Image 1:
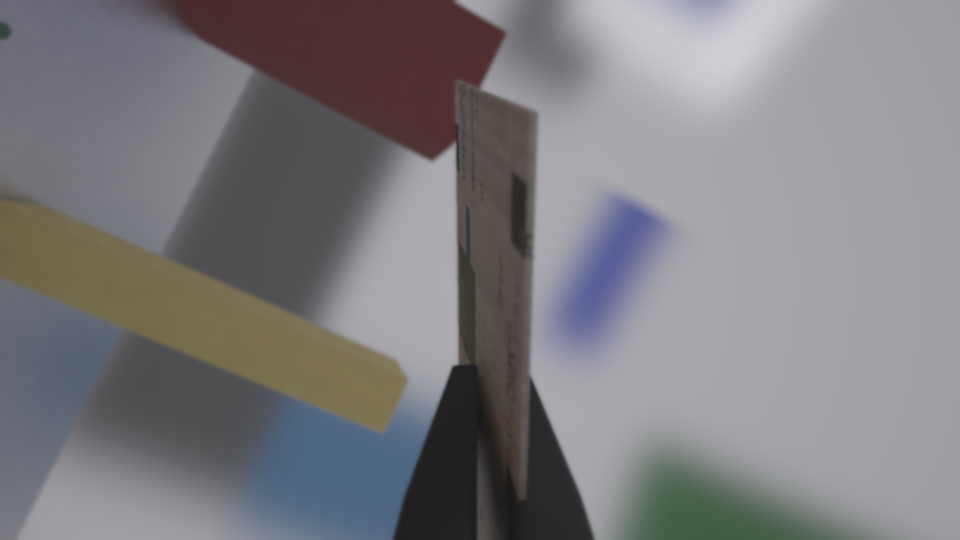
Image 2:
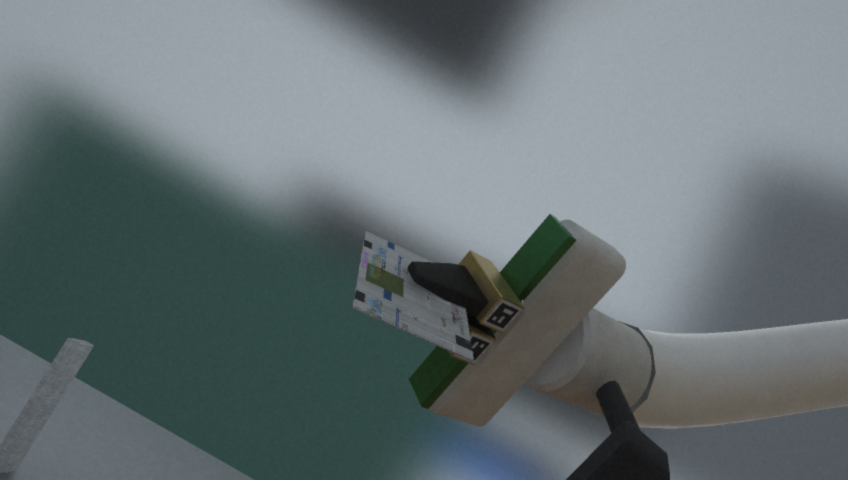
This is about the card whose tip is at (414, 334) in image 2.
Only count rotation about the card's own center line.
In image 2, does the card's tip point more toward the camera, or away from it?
Toward
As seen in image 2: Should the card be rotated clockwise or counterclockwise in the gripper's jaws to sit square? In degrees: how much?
10° clockwise
